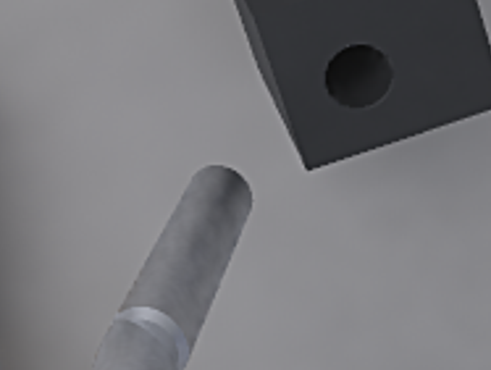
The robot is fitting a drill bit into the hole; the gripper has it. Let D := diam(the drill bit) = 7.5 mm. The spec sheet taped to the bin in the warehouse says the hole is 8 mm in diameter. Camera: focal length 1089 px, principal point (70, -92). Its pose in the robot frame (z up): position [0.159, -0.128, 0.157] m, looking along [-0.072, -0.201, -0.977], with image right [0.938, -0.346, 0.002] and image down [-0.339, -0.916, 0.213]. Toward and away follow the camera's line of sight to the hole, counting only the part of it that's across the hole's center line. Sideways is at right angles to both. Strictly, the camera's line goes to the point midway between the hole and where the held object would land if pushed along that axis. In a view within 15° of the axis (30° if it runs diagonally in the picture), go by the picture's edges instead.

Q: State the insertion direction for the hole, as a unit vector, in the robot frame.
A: [0.00, 0.00, -1.00]

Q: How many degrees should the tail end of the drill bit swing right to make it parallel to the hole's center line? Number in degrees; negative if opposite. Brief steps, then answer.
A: Leading end at (221, 192)
30 mm back along its center line: (150, 340)
If it were straight, that would be at (268, 352)
The difference has a component of 103.3 px left
At about 11.12 px/mm, that's 103.3 / 11.12 = 9.3 mm
Its tail end leans asin(9.3 / 30) = 18° that way, so its leading end points right
So: 18

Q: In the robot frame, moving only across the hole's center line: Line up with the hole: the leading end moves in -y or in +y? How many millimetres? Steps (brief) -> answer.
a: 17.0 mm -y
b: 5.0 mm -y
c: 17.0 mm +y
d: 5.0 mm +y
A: Move right ≈ 20.3 mm, along [0.99, 0.10, 0.00]
Move away from the camera ≈ -3.0 mm, along [0.10, -0.99, 0.00]
y: 20.3 × 0.1 + -3.0 × -0.99 = 5.0 mm
So: d

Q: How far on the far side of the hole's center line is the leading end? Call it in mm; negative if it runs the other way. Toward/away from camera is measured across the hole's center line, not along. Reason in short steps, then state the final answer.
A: Leading end at (221, 192), hole at (359, 77)
Gap along the axis ≈ 6.3 mm
Pushed straight in, it lands at (214, 168)
Its miss has a component of 23.5 px away from the camera
Scale that way ≈ 7.77 px/mm
Offset = 23.5 / 7.77 = 3.0 mm
So: 3.0

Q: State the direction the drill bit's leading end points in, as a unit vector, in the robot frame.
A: [0.32, -0.12, -0.94]

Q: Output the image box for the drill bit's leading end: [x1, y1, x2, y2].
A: [196, 168, 247, 217]

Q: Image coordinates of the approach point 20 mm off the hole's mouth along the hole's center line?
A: (411, 149)

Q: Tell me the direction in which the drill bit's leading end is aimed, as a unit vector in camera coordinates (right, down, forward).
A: [0.34, -0.20, 0.92]

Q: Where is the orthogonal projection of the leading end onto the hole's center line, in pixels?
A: (373, 97)
